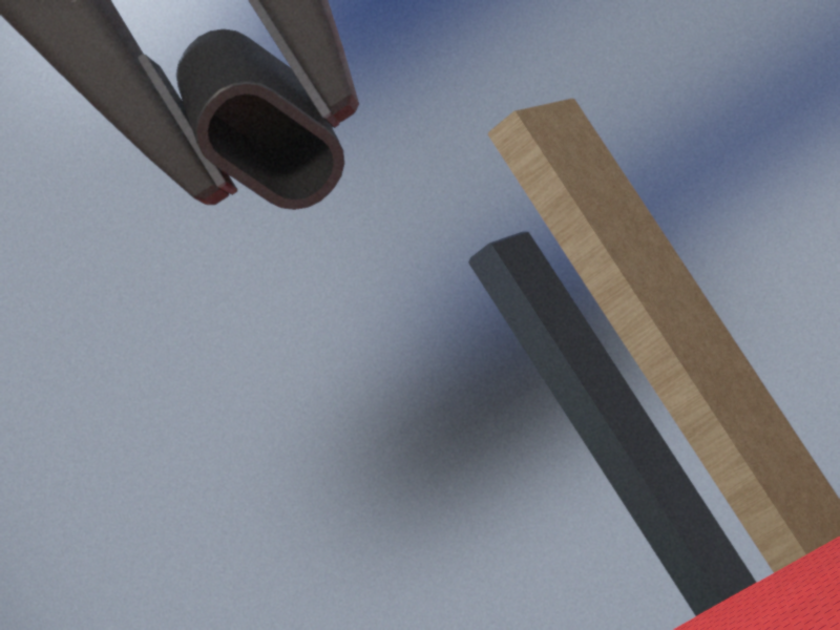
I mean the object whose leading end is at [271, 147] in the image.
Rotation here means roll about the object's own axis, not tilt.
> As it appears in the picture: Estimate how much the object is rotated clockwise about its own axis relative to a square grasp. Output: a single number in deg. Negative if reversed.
-19
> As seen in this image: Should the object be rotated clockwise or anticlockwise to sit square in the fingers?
Clockwise
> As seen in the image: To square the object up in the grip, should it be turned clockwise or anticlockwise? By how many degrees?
19° clockwise
